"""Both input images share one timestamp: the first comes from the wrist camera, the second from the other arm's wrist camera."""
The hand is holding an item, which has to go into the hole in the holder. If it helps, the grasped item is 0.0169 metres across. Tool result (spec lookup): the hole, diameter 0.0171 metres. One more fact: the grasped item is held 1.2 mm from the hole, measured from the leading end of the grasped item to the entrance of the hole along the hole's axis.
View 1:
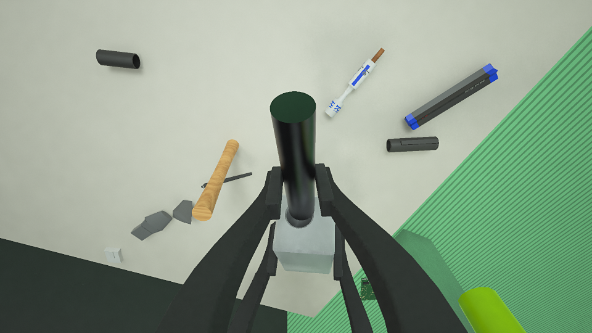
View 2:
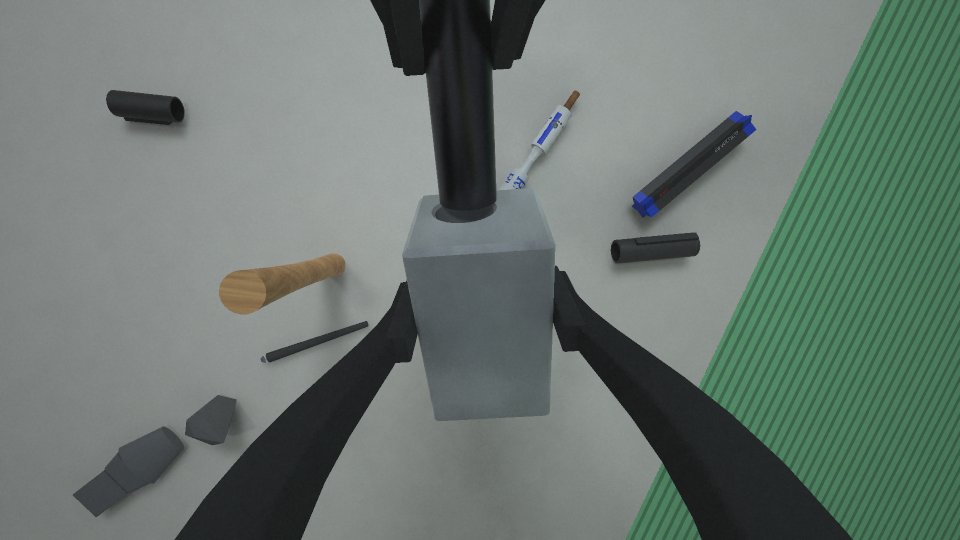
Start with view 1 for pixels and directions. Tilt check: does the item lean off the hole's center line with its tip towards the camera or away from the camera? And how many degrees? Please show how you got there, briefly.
If it were straight, the item would be seen about 24° from end-on
It's seen about 25° from end-on
Its back end leans 25 - 24 = 1° away from the camera, so its tip points towards the camera
So: 1 deg towards
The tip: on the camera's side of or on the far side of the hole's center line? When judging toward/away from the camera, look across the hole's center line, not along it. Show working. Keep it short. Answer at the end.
View 1: tip at (301, 208), hole at (299, 214)
View 2: tip at (468, 199), hole at (464, 208)
Let g be the gap along the axis, d the offset away from view 1's camera, and s the offset to the right in view 1
s ≈ 2.0 mm
In view 1 it looks 3.6 mm out along the axis: 0.38 g + 0.92 d - 0.02 s = 3.6
In view 2 it looks 2.6 mm out along the axis: 0.92 g + 0.39 d + 0.06 s = 2.6
Solving: g = 1.2 mm, d = 3.4 mm
So: Far side
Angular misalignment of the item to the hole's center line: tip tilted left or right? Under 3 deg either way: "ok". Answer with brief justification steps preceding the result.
Tip at (301, 208)
50 mm back along its center line: (297, 163)
If it were straight, that would be at (295, 166)
The difference has a component of 2.4 px right
At about 2.07 px/mm, that's 2.4 / 2.07 = 1.2 mm
Its back end leans asin(1.2 / 50) = 1° that way, so its tip points left
So: ok
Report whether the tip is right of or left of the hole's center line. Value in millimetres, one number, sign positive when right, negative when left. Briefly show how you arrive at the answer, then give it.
Tip at (301, 208), hole at (299, 214)
Gap along the axis ≈ 1.2 mm
Pushed straight in, it lands at (301, 208)
Its miss has a component of 3.1 px right
Scale that way ≈ 1.54 px/mm
Offset = 3.1 / 1.54 = 2.0 mm
So: 2.0
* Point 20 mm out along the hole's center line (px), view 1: (297, 201)
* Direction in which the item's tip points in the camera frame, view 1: [0.06, 0.57, 0.82]
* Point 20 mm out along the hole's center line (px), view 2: (457, 138)
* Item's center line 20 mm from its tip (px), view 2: (463, 129)
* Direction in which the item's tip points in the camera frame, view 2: [0.05, 0.86, 0.50]
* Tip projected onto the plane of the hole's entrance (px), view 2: (468, 203)
